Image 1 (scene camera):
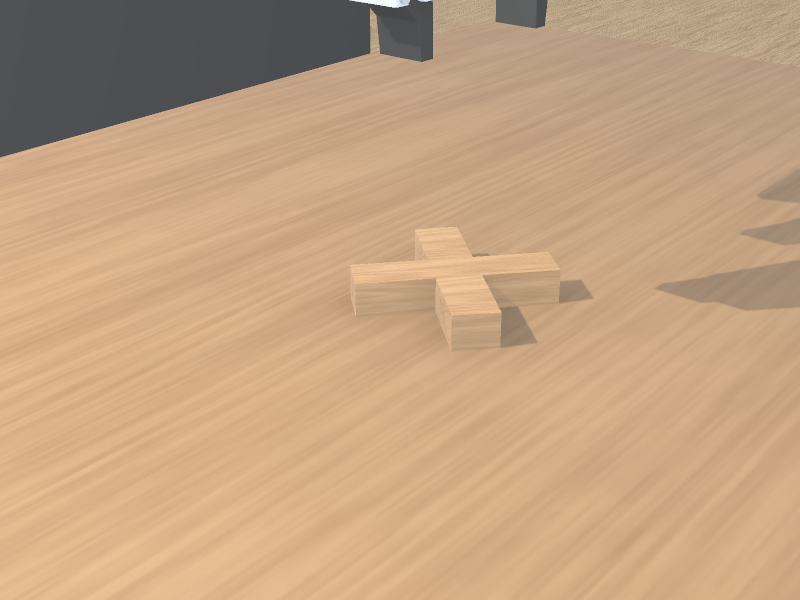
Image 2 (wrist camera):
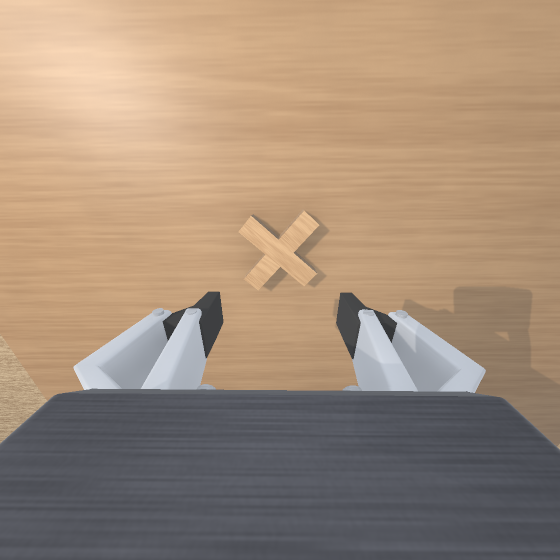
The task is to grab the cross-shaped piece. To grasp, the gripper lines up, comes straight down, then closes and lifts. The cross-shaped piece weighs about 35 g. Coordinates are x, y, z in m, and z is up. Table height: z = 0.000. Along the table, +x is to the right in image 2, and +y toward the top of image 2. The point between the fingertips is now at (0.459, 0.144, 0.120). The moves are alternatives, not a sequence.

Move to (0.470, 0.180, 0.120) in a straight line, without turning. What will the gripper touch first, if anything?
Nothing

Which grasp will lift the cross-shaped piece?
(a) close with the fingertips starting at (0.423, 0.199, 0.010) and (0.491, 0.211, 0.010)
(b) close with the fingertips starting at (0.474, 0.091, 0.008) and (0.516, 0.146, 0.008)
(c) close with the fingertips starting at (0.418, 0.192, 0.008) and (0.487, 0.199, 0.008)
(b)

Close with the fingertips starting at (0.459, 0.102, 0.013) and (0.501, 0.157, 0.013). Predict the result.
It's held firmly, and lifts cleanly.

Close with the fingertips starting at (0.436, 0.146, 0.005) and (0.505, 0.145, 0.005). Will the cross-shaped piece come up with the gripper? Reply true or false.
false

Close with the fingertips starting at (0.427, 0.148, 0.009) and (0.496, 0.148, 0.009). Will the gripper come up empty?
No.

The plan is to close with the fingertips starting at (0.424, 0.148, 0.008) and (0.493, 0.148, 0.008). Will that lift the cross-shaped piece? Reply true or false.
true

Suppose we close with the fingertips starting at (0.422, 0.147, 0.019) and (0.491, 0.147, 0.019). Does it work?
No

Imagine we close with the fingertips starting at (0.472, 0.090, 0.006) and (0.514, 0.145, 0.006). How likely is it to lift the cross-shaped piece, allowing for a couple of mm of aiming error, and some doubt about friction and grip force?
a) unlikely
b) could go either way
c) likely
c
